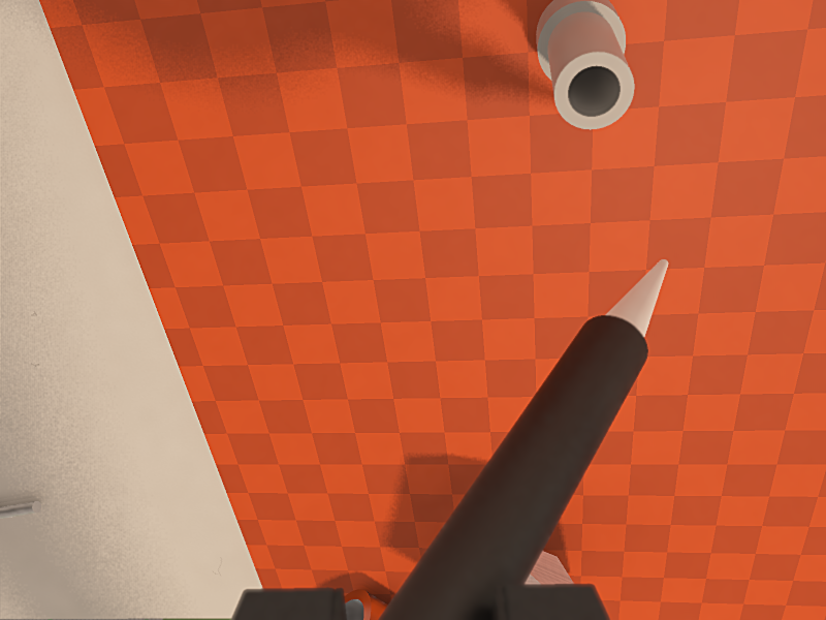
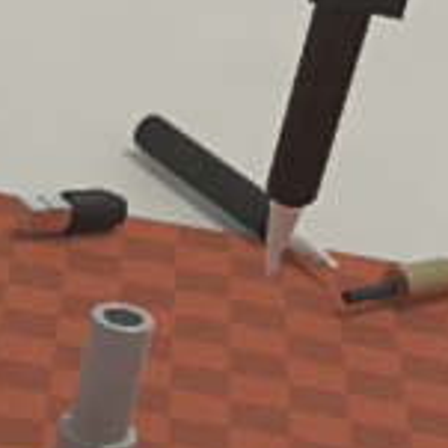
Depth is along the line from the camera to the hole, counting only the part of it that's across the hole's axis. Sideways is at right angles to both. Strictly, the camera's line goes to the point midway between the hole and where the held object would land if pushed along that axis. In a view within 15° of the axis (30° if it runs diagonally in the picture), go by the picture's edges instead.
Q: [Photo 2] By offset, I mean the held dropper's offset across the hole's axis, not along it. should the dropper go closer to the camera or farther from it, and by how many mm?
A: closer to the camera, 14 mm
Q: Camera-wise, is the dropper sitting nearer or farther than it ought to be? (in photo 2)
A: farther
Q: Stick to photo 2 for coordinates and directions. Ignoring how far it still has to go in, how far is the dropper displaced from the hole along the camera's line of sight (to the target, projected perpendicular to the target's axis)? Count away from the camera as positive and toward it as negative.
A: +14 mm
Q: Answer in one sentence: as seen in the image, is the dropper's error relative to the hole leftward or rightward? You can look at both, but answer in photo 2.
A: Its error is rightward.
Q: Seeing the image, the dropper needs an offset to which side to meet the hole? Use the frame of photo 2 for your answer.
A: The left
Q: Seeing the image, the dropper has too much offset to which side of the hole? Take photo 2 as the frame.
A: The right
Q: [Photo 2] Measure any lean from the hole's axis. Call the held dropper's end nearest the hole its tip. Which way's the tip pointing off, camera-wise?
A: Away from the camera.
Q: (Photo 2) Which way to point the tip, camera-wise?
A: Toward the camera.
